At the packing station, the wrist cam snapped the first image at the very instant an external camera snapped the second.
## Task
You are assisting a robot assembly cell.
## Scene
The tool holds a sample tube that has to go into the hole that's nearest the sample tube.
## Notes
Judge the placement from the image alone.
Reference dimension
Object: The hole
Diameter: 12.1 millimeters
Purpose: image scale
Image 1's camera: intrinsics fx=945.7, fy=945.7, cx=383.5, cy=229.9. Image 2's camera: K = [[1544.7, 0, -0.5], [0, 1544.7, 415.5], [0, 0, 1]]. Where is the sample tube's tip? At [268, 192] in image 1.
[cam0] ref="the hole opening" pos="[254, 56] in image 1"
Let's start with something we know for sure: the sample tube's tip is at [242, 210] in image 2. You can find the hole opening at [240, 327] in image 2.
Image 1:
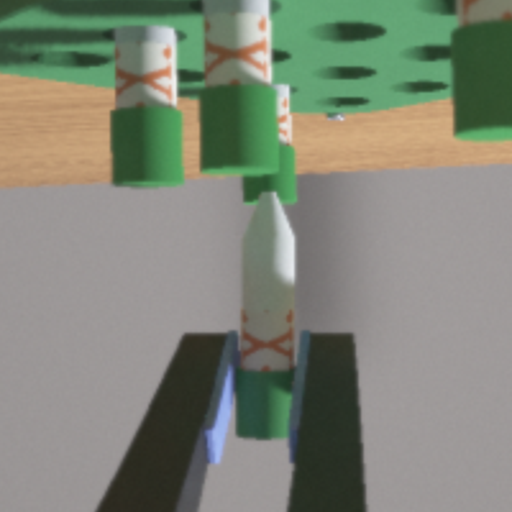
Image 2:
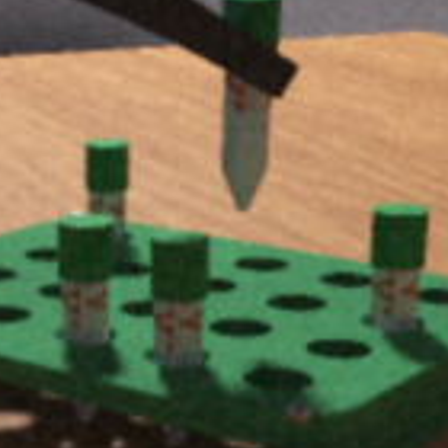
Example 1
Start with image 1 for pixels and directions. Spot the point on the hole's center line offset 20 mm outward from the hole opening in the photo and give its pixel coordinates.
[257, 178]
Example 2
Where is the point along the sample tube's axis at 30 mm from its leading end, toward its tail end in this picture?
[267, 378]
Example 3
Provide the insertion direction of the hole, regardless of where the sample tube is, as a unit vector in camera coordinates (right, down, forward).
[-0.03, -1.00, 0.04]
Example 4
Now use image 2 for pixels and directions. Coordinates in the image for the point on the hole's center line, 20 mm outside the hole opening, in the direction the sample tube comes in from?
[244, 224]
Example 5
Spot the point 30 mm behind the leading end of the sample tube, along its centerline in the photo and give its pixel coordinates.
[249, 45]
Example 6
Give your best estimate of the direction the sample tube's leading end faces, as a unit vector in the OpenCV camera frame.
[0.02, 0.92, 0.38]
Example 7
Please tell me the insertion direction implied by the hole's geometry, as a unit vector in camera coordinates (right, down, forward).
[0.02, 0.94, 0.35]
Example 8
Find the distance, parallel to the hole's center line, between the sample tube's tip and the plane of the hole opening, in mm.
22 mm
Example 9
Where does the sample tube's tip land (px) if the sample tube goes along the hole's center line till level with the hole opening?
[237, 325]
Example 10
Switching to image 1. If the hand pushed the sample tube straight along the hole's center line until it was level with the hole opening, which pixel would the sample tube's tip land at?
[265, 56]
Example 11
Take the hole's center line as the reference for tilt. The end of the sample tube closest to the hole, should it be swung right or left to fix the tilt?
It should be swung left.
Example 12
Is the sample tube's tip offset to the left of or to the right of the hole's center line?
right
